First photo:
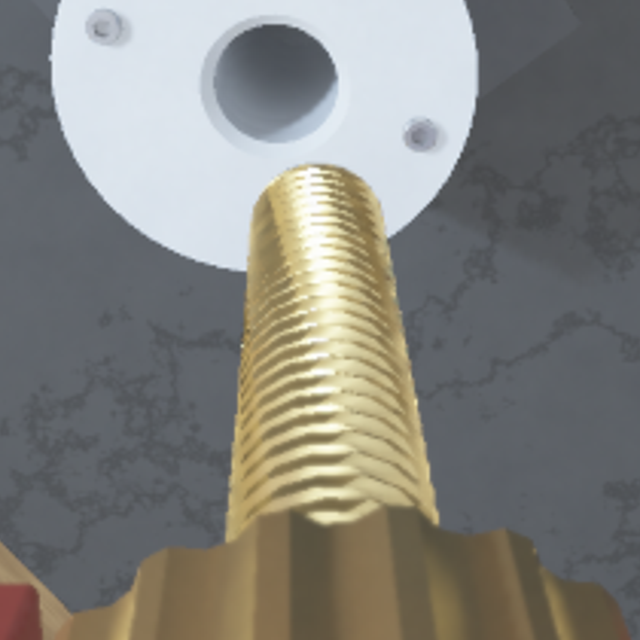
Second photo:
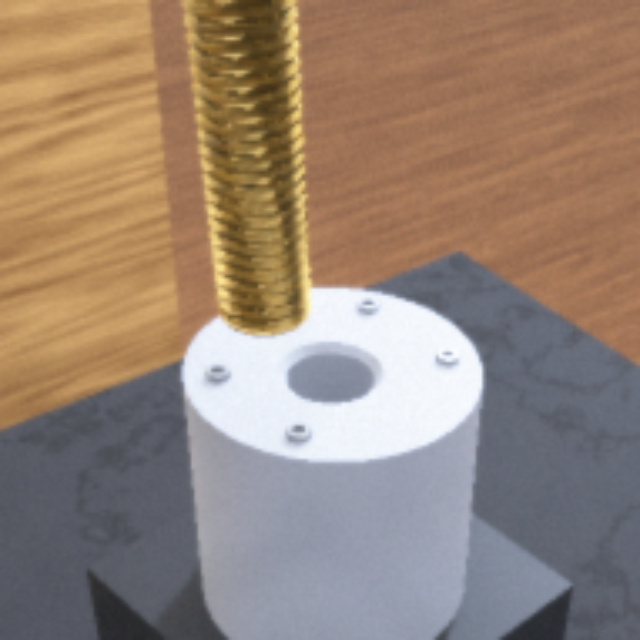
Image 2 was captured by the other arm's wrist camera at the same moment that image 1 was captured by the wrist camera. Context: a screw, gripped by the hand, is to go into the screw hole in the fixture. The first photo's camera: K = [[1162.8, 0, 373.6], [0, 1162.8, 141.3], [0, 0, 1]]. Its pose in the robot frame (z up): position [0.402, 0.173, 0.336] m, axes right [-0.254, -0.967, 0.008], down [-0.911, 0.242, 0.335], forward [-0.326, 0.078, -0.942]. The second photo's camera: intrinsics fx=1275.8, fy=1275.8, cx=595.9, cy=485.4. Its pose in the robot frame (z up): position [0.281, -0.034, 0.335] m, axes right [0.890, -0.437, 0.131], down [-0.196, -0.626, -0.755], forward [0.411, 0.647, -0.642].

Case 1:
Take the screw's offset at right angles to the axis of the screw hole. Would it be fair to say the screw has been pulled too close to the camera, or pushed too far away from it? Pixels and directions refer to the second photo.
pulled

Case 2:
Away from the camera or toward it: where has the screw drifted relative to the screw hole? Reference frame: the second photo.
Toward it

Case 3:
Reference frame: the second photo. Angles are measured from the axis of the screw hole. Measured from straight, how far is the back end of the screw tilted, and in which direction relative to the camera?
3°, toward the camera

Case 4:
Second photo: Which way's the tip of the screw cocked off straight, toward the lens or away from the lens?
Away

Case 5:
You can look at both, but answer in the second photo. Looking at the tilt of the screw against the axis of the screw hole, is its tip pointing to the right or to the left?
right

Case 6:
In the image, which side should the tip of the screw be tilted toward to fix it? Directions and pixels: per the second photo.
Left

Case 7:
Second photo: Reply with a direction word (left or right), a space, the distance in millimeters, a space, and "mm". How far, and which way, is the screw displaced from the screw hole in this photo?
left 13.9 mm

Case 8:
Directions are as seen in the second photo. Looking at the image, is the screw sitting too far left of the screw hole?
Yes
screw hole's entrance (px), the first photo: (275, 88)
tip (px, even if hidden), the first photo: (317, 221)
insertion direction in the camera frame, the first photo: [-0.01, -0.34, 0.94]
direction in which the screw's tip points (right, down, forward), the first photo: [-0.07, -0.36, 0.93]
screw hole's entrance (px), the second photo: (330, 371)
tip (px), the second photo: (265, 311)
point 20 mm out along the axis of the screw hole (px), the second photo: (330, 298)
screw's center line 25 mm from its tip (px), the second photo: (257, 210)
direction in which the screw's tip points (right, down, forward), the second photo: [-0.11, 0.71, 0.69]
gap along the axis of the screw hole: 21.5 mm
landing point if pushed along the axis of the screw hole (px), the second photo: (268, 391)
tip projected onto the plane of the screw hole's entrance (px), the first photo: (322, 169)

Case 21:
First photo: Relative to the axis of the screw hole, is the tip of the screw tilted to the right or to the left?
left

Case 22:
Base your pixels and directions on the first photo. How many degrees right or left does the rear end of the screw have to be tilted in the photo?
4° left.

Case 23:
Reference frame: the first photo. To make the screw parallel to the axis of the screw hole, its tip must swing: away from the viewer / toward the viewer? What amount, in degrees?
1° away
